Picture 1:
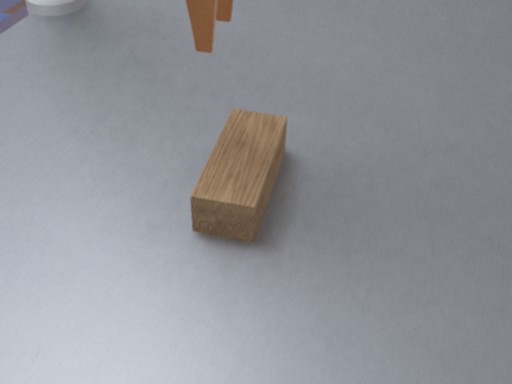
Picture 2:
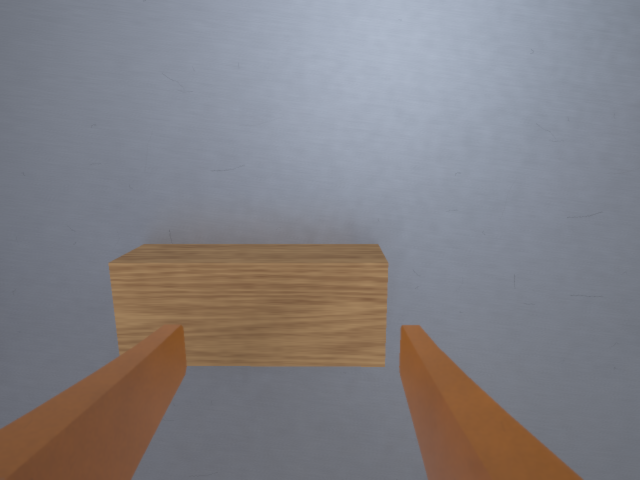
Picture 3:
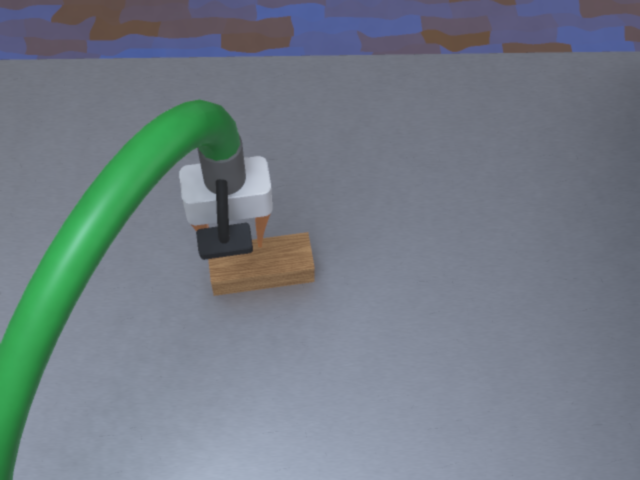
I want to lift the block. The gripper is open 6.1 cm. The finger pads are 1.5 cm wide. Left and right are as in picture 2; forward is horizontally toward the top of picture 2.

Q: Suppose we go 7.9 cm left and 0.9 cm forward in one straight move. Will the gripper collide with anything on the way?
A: No
